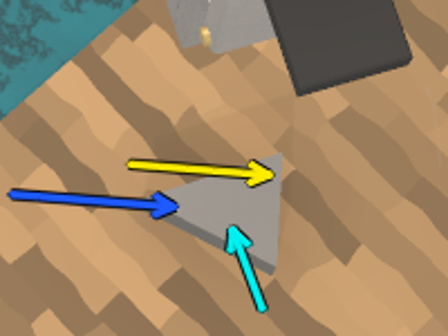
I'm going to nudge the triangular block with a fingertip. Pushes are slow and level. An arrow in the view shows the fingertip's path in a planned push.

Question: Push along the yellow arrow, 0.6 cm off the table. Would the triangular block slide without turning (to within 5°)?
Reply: No.
